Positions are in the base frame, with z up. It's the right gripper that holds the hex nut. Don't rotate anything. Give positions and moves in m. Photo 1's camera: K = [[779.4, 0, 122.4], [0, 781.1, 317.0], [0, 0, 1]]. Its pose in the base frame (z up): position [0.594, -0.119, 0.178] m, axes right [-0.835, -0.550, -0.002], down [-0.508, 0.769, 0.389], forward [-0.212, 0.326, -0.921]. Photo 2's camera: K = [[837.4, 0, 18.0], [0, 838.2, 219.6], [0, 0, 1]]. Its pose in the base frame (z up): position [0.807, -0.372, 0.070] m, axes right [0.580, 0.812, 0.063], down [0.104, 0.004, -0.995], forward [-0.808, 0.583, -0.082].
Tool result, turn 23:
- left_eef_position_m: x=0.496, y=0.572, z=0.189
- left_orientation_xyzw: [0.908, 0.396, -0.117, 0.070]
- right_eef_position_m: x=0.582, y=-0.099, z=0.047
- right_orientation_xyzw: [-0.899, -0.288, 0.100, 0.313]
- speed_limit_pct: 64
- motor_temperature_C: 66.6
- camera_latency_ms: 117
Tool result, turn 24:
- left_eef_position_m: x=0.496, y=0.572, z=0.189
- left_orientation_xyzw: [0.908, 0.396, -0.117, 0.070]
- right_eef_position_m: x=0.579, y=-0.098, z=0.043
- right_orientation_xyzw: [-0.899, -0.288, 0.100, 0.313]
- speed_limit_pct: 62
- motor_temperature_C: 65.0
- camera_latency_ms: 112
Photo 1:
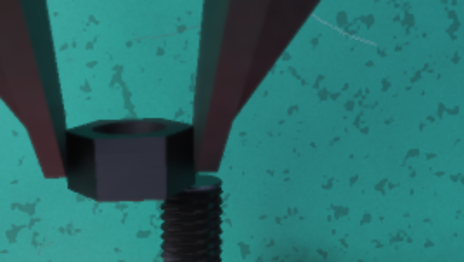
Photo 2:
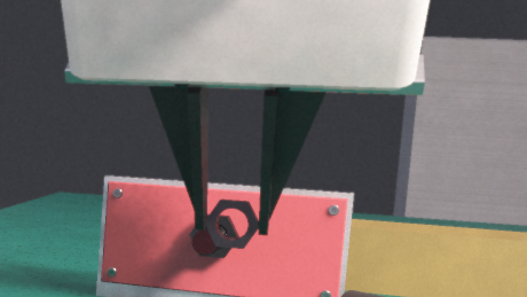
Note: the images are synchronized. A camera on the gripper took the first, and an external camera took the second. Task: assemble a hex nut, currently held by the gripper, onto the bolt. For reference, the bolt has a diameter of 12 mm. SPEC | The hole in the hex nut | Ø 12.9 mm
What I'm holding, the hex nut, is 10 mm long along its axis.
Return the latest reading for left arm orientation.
[0.908, 0.396, -0.117, 0.070]

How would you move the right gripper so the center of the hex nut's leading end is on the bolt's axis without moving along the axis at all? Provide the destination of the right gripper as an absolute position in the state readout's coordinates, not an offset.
x=0.570, y=-0.104, z=0.034
